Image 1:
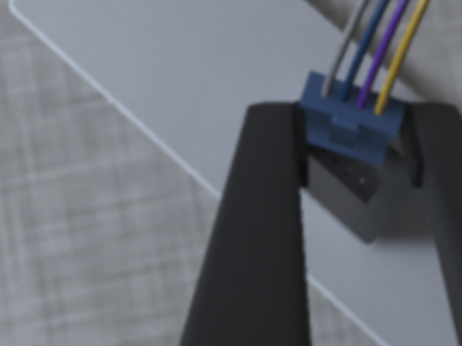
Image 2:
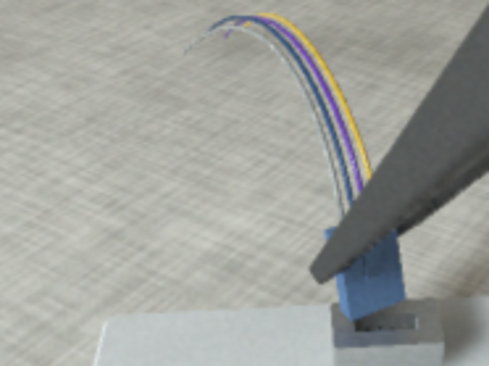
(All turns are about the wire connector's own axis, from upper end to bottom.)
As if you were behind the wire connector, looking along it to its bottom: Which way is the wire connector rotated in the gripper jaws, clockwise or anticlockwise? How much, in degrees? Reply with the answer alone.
19° clockwise

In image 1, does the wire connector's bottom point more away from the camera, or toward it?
away

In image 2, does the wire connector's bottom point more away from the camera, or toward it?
away

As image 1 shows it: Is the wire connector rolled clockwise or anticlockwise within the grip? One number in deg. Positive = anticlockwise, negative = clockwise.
-19
